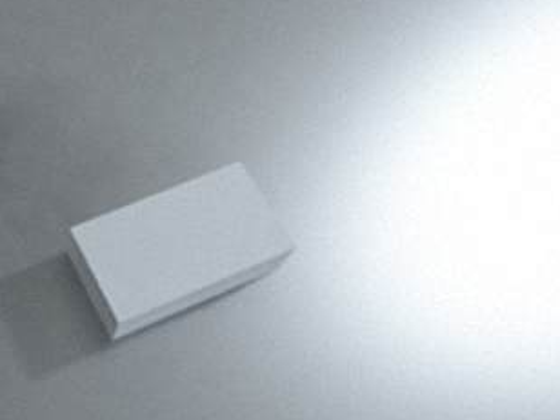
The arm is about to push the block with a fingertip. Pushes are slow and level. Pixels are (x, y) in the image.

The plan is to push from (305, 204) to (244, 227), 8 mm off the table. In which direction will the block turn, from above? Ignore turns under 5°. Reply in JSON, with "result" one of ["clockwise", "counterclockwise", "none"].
{"result": "none"}
